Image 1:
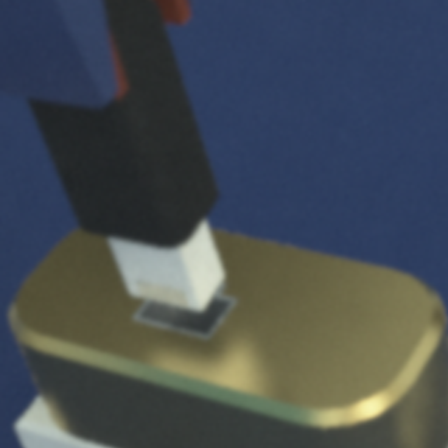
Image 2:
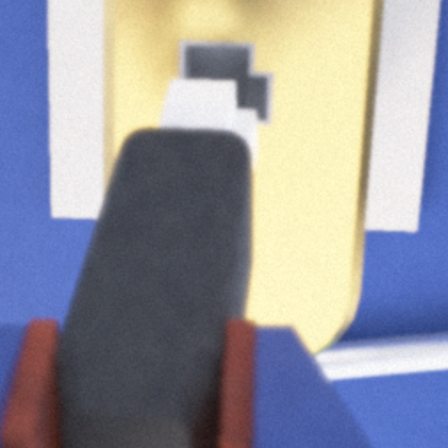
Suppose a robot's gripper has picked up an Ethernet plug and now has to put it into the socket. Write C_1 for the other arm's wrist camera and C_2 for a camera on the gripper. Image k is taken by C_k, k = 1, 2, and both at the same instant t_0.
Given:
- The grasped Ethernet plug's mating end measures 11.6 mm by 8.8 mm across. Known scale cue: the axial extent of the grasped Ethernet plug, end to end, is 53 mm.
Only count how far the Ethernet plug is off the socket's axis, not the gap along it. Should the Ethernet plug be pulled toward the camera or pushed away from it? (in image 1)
pushed
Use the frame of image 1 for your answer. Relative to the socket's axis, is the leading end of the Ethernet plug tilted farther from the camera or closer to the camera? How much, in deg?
Farther, 3.8°
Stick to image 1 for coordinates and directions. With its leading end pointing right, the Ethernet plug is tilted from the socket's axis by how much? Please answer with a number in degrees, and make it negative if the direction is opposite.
1.2
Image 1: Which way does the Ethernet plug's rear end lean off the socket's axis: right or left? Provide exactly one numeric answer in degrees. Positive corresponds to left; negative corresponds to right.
1.2
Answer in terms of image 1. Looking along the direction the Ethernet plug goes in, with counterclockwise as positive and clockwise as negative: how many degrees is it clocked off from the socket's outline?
2.6°
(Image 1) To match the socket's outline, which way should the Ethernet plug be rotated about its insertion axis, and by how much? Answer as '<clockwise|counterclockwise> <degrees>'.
clockwise 2.6
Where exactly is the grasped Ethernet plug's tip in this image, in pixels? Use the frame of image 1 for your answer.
(177, 286)
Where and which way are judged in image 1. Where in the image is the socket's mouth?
(185, 309)
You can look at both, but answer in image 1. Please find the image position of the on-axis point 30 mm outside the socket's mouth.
(130, 145)
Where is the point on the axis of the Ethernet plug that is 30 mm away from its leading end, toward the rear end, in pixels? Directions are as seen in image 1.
(119, 127)
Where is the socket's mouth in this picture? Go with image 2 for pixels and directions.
(215, 96)
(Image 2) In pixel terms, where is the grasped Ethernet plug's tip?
(204, 128)
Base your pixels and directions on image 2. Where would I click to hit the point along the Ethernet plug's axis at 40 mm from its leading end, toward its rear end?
(153, 369)
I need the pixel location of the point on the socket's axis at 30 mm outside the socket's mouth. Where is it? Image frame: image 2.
(204, 242)
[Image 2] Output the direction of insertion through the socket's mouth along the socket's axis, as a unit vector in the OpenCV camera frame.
[0.00, -0.40, 0.92]
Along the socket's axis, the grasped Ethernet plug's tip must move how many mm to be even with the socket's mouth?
5.7 mm
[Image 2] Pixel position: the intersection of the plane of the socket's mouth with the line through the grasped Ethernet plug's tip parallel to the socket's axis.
(206, 104)
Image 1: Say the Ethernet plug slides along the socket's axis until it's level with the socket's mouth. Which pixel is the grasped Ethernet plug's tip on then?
(187, 315)
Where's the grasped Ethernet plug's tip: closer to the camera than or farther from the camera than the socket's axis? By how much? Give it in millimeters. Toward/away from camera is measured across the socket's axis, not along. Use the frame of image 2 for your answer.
Farther, 1.1 mm
